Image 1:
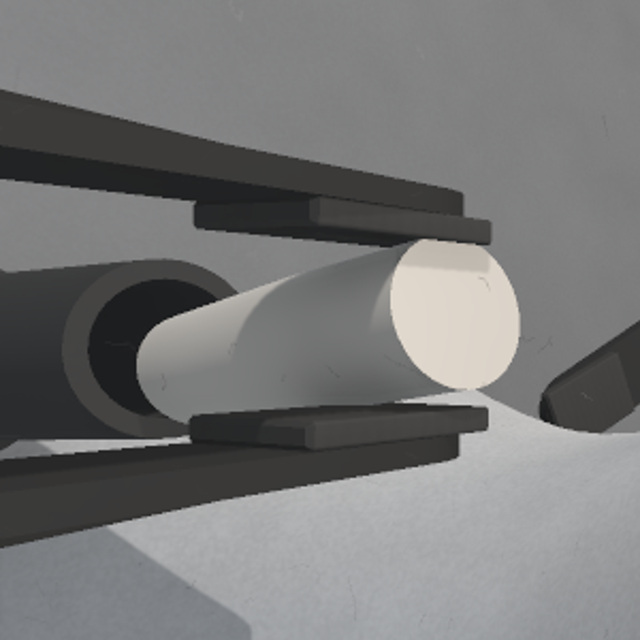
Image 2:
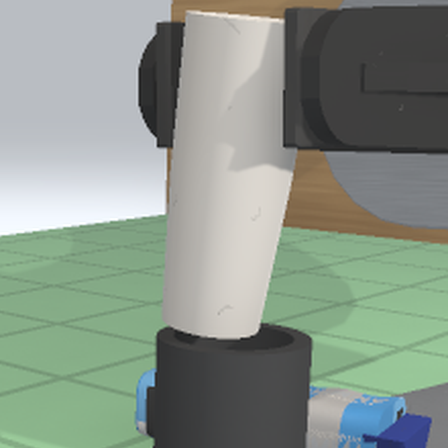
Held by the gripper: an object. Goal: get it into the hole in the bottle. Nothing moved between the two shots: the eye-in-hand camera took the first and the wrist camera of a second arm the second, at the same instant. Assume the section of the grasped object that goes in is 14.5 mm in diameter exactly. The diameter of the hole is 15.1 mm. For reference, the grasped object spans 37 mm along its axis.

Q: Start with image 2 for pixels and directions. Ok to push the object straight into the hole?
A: No. Swing the object's back end 5.6° to the left and 4.5° further from the camera, pivoting on its tip. Shift the object 3.0 mm to the right. Then push it straight in.
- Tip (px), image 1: (199, 369)
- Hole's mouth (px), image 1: (169, 348)
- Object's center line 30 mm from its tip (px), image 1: (407, 323)
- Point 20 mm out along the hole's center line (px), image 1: (305, 341)
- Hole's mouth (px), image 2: (233, 336)
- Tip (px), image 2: (210, 322)
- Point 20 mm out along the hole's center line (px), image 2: (240, 175)
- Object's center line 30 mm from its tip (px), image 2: (244, 77)
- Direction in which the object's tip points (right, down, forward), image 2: [-0.09, 0.94, 0.33]
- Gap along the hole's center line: 1.7 mm
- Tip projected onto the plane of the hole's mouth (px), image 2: (209, 335)
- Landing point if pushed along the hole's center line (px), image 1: (188, 369)
